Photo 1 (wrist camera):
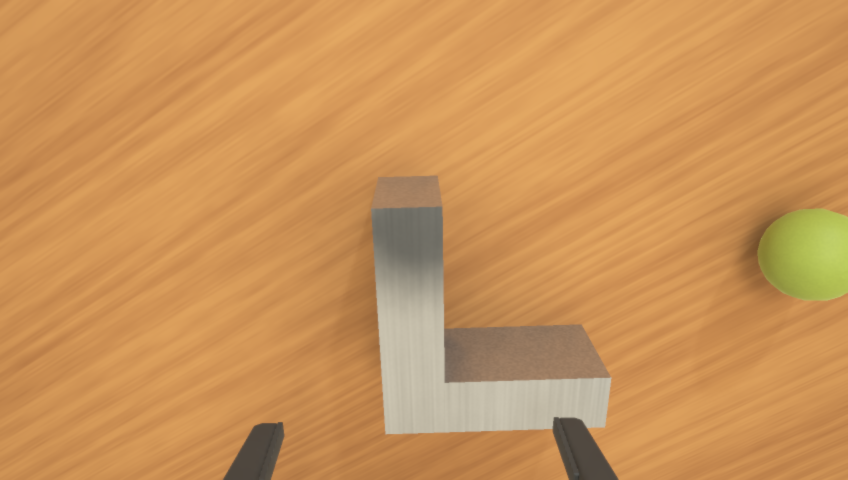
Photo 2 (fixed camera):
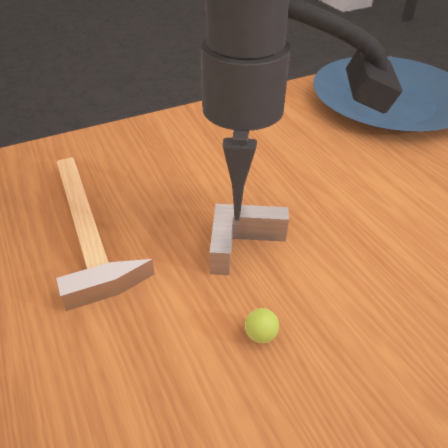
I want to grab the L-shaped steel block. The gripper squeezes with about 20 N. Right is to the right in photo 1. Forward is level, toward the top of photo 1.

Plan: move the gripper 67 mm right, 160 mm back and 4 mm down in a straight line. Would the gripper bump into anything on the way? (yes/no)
no
